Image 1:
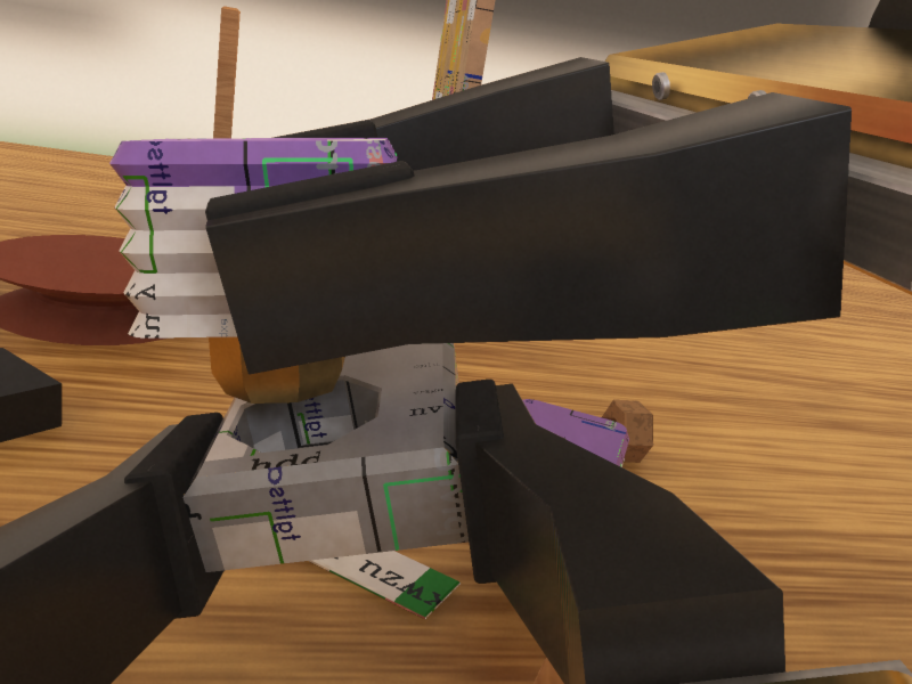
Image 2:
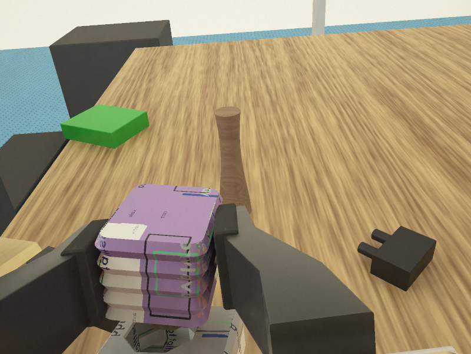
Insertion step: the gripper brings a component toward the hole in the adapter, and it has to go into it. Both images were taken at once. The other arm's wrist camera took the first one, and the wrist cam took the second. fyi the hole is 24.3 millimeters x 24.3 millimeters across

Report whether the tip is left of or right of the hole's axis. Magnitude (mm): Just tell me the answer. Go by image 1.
left, 3 mm

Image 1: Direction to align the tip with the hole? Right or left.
right

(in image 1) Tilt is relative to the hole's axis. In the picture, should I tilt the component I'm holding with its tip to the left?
No

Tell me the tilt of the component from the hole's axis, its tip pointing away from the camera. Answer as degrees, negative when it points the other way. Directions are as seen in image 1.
-6

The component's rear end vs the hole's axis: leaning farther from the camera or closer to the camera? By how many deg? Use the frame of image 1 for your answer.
farther, 6°

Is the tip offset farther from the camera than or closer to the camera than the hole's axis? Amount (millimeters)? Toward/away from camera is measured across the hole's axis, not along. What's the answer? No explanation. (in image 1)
farther, 3 mm

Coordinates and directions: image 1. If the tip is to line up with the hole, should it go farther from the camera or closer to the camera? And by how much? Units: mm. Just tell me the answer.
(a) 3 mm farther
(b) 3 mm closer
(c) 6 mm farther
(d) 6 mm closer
b
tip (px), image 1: [282, 386]
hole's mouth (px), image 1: [306, 410]
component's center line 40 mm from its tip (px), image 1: [268, 148]
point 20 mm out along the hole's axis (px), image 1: [282, 302]
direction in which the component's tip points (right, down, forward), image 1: [0.00, 0.97, 0.26]
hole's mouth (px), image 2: [162, 328]
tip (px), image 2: [169, 311]
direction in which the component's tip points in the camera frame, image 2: [-0.02, 0.92, 0.39]
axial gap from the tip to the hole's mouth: 4 mm
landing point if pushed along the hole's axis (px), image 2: [171, 322]
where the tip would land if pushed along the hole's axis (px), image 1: [287, 407]

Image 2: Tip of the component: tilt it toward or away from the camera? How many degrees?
Toward, 10°
